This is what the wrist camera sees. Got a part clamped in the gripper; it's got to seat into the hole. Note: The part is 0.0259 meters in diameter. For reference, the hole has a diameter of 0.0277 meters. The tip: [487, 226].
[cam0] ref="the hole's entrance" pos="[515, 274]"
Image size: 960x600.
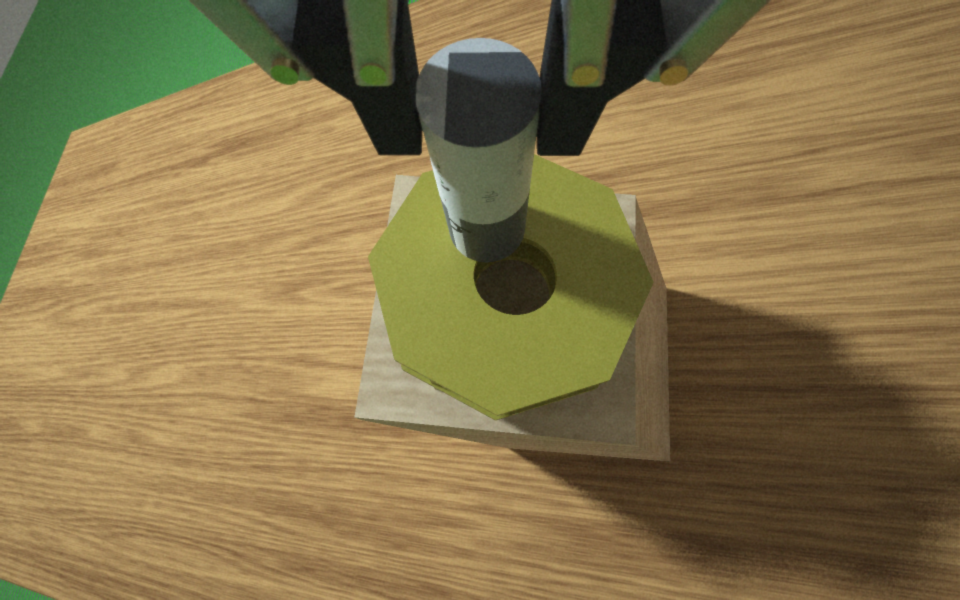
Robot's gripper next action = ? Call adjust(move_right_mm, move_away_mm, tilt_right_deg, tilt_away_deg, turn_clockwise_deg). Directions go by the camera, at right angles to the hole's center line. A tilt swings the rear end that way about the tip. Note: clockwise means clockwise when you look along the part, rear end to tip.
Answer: adjust(11.1, -16.2, 2, 4, 0)
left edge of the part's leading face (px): [449, 223]
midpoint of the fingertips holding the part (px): [479, 128]
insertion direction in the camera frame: [0.00, 0.31, 0.95]
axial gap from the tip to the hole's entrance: 1.2 mm
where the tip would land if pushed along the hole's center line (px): [487, 227]
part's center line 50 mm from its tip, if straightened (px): [490, 133]
